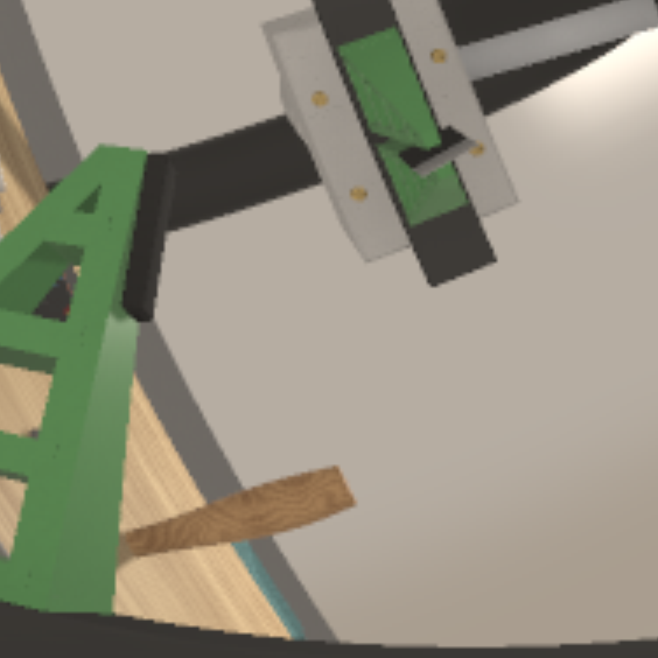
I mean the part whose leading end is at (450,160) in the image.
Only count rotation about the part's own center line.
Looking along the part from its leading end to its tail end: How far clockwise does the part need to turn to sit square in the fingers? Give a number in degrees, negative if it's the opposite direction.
9

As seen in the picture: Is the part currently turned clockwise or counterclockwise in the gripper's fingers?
counterclockwise

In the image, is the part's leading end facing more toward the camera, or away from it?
toward

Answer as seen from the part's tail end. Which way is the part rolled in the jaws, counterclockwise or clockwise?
clockwise
